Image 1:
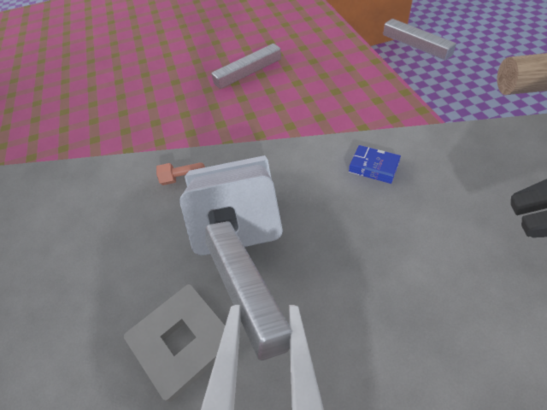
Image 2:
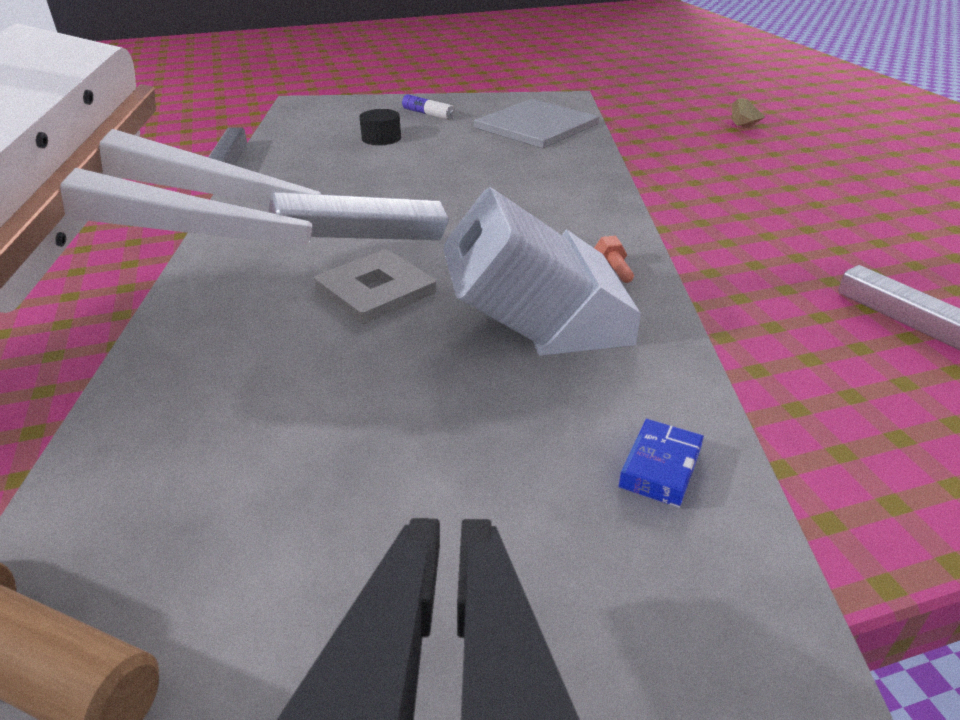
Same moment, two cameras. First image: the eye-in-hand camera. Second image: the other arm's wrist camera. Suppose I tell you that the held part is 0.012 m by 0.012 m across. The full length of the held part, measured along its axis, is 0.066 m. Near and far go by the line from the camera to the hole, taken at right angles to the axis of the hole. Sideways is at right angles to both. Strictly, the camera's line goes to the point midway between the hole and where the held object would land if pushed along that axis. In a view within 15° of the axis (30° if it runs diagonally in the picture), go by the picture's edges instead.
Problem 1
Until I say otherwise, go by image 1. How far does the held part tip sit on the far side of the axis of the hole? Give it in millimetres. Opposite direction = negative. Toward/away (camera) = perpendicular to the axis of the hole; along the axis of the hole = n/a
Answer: 1.7

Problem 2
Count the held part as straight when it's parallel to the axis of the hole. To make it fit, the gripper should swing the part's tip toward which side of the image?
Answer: Right

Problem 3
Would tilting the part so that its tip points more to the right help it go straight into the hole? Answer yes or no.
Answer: yes

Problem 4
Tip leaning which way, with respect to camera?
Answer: Toward the camera.

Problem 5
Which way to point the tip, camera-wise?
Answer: Away from the camera.

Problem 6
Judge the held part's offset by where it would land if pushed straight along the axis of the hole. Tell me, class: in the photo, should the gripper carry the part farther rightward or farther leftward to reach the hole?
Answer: It should carry it farther rightward.

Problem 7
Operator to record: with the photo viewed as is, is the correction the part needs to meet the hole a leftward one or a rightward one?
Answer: Rightward

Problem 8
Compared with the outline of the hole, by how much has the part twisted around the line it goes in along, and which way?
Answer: Clockwise, 11°.

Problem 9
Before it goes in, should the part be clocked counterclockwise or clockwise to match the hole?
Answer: counterclockwise
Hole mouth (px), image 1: (223, 221)
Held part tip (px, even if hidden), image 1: (217, 232)
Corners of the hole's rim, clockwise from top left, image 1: (206, 211), (233, 205), (239, 231), (212, 237)
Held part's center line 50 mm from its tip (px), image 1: (258, 311)
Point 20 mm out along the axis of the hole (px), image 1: (221, 234)
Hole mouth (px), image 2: (469, 237)
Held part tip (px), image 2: (441, 220)
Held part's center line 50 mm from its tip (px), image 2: (316, 215)
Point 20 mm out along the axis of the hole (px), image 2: (428, 212)
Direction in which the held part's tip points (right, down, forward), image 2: [0.88, -0.06, 0.47]
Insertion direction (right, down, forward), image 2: [0.78, 0.40, 0.47]
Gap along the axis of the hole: 13.0 mm
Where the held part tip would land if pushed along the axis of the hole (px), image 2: (467, 237)
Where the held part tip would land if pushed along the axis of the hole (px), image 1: (219, 224)
